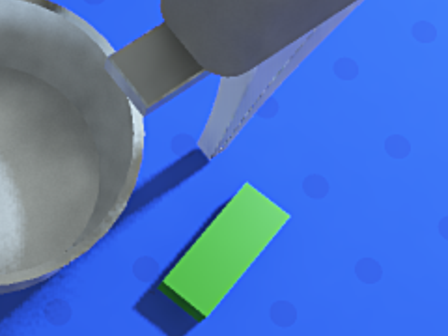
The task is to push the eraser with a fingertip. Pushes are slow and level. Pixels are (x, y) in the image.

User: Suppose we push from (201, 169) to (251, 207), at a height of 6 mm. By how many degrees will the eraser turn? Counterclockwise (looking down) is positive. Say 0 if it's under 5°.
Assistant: -19
